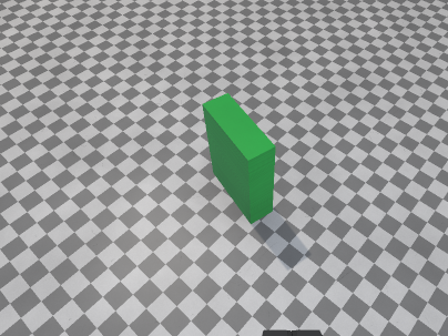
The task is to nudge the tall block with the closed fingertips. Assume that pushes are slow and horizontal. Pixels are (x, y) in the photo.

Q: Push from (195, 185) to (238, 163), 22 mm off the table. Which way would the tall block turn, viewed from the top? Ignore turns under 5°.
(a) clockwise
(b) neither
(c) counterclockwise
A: a

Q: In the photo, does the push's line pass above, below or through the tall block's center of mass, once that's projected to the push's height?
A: Above it

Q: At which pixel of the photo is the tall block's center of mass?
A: (239, 161)

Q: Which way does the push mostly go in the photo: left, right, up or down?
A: right
